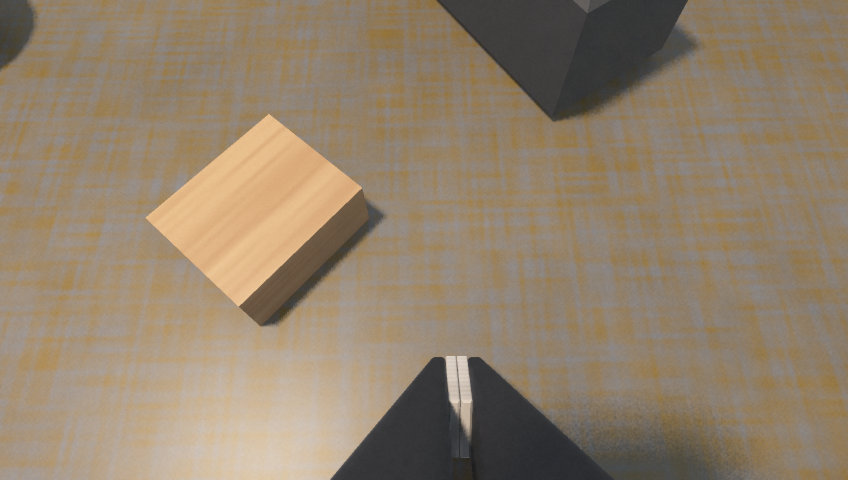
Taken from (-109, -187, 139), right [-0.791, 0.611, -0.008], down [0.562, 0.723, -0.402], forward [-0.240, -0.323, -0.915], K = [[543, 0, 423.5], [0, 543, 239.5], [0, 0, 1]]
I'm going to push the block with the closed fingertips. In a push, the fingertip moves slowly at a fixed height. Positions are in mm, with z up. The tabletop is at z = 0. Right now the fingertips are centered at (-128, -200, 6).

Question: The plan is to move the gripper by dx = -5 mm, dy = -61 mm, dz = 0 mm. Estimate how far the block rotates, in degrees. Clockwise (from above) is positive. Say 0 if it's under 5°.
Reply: -26
